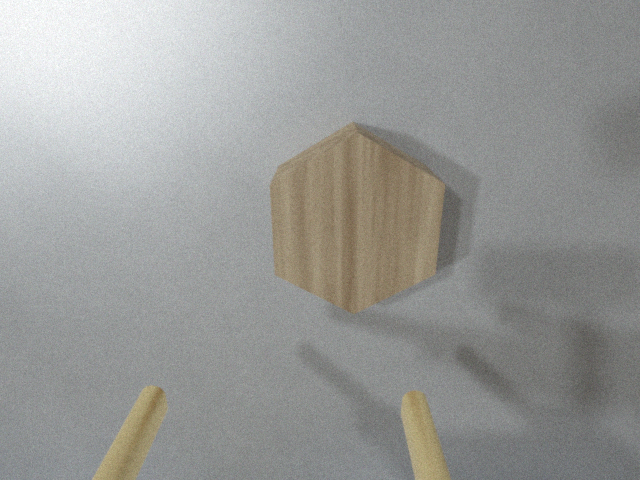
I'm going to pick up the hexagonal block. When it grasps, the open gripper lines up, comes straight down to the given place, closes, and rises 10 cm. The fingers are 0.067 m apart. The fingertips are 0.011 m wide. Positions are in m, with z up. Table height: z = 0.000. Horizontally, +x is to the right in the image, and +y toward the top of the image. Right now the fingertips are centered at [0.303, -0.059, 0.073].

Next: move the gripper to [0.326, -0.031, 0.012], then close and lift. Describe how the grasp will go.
It's held firmly, and lifts cleanly.

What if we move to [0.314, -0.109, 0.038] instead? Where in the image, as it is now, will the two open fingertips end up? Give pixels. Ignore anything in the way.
[241, 430] and [404, 433]

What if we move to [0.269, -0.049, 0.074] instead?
[41, 374] and [283, 379]

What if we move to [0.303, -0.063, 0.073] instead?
[169, 411] and [400, 416]
